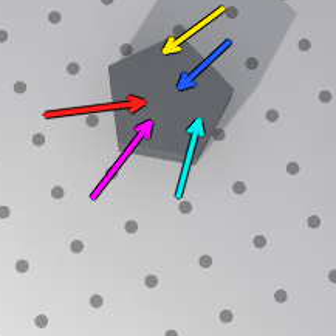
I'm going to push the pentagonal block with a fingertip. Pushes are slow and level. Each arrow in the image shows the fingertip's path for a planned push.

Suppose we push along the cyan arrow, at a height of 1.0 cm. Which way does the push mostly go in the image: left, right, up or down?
up

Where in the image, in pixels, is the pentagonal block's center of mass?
(166, 102)

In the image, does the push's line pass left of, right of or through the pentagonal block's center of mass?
Right of it

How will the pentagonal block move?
It slides, and turns counterclockwise by about 20° (seen from above).
